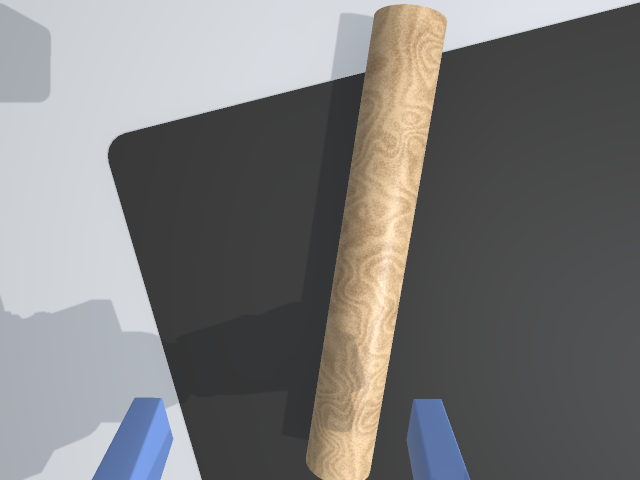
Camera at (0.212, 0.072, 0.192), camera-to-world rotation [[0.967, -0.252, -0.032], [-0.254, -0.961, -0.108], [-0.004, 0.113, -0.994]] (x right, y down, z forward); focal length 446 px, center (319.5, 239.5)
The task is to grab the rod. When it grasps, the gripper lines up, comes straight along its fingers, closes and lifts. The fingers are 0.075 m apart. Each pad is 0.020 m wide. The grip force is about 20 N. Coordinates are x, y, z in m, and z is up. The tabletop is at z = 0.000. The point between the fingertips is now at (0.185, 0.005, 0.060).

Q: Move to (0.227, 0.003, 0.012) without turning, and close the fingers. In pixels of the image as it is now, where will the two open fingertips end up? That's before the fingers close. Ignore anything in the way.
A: (307, 340) and (487, 341)

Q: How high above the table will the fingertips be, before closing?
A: 0.012 m

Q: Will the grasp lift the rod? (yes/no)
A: yes

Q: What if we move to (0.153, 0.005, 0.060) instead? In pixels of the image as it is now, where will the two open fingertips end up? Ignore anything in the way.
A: (72, 443) and (311, 444)

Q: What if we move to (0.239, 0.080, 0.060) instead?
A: (272, 136) and (533, 137)

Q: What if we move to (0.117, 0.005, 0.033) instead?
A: (22, 424) and (221, 425)

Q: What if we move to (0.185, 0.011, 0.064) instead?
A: (158, 409) and (407, 410)

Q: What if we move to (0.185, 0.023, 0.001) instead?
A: (202, 312) and (373, 313)

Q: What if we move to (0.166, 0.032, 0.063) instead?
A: (81, 355) and (331, 356)
